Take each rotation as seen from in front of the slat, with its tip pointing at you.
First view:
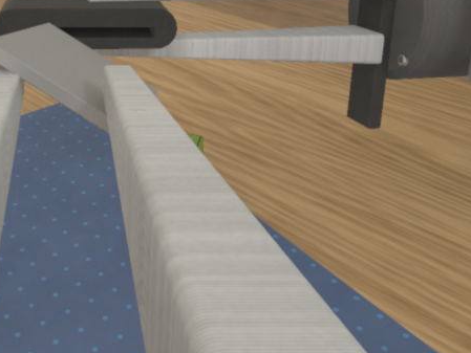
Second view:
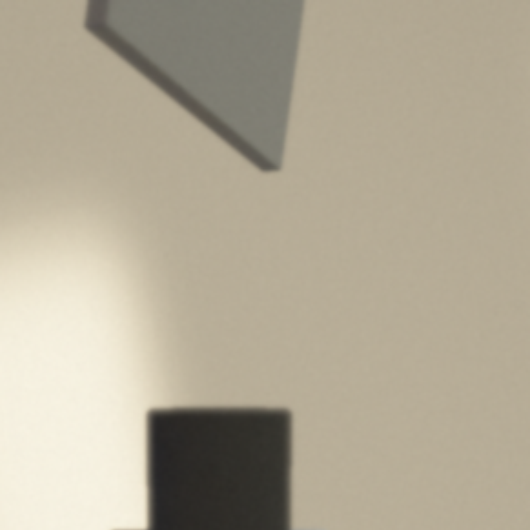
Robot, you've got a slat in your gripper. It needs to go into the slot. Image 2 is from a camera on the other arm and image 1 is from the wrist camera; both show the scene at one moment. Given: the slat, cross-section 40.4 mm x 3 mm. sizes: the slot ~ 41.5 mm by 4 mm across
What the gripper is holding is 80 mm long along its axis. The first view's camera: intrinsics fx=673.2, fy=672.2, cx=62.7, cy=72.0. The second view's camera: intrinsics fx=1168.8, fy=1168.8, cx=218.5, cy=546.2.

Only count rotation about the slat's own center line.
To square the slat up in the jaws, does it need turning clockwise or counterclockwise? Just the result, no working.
clockwise

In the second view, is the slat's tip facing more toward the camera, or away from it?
toward

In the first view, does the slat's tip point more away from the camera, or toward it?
away
